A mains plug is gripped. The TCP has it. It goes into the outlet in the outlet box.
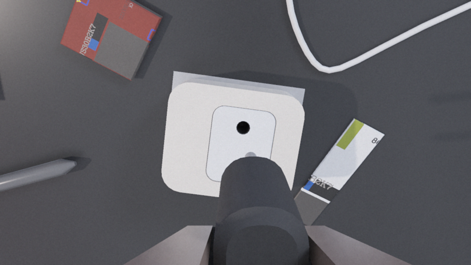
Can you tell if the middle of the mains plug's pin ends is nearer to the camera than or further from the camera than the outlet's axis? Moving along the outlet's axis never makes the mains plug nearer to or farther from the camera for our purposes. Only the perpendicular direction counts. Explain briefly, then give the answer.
Tip at [250, 182], outlet at [240, 147]
Gap along the axis ≈ 44.8 mm
Pushed straight in, it lands at [246, 149]
Its miss has a component of 3.1 px further from the camera
Scale that way ≈ 2.03 px/mm
Offset = 3.1 / 2.03 = 1.5 mm
Answer: further

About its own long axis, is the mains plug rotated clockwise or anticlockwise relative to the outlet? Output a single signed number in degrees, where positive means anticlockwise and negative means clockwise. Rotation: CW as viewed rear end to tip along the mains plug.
+8
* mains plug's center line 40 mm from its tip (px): [256, 237]
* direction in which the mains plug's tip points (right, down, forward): [0.00, -0.22, 0.98]
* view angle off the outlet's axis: 15°
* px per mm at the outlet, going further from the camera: 2.0
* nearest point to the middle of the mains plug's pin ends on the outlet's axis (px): [241, 179]
